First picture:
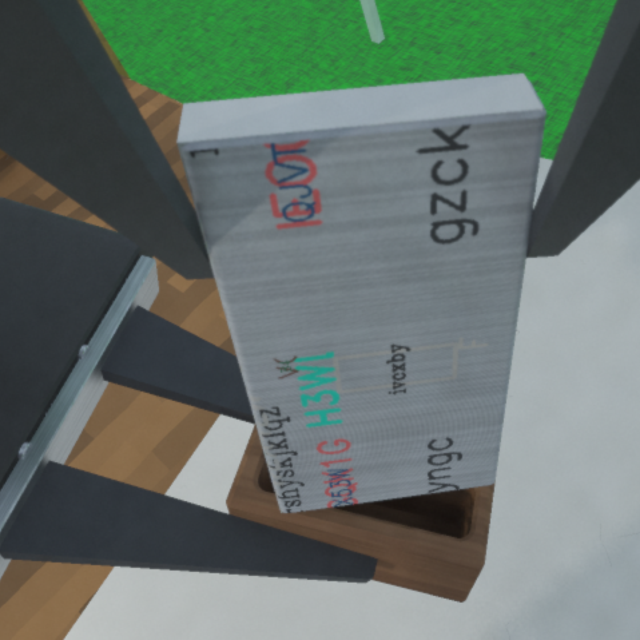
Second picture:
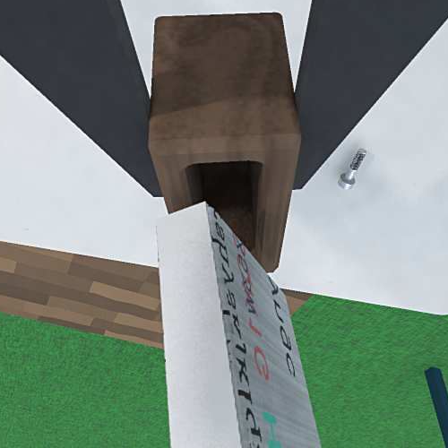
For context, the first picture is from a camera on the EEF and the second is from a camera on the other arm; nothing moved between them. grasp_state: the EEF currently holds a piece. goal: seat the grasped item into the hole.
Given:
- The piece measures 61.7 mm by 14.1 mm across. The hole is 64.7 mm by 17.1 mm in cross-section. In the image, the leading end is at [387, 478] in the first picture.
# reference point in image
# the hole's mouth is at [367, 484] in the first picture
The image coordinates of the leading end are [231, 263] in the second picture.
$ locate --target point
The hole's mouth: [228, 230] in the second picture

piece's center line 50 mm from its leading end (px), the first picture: [380, 372]
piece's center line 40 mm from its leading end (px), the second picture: [258, 423]
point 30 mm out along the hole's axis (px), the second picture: [233, 344]
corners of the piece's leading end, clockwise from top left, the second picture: [157, 220], [206, 202], [282, 294], [248, 305]
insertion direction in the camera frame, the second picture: [-0.07, -0.85, 0.52]
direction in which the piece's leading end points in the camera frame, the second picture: [-0.18, -0.78, 0.60]
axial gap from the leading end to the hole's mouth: 7.5 mm
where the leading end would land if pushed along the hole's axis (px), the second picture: [229, 238]
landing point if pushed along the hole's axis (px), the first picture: [385, 488]
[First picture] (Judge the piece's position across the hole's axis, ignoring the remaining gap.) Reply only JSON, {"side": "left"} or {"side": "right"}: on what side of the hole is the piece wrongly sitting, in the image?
{"side": "right"}
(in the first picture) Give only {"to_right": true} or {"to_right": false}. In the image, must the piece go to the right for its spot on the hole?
{"to_right": false}
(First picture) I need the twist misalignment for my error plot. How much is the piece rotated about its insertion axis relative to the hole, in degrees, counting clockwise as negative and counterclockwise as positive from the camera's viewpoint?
20°
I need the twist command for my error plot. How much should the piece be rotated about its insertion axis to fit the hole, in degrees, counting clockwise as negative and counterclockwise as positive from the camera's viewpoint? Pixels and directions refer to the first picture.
-20°
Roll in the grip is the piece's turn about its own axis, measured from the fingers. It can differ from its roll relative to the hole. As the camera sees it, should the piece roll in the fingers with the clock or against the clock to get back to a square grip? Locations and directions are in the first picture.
with the clock
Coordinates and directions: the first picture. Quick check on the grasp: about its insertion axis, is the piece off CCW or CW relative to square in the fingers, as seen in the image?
CCW
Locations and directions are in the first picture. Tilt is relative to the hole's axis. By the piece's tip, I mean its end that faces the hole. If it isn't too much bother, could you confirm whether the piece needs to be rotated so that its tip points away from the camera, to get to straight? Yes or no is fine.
Yes
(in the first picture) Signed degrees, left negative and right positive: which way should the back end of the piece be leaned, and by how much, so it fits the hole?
+5°
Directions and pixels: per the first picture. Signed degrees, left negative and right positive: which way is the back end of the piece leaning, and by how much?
-5°
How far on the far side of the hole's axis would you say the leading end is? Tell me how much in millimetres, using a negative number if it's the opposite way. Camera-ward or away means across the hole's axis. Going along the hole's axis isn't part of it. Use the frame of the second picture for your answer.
5.7
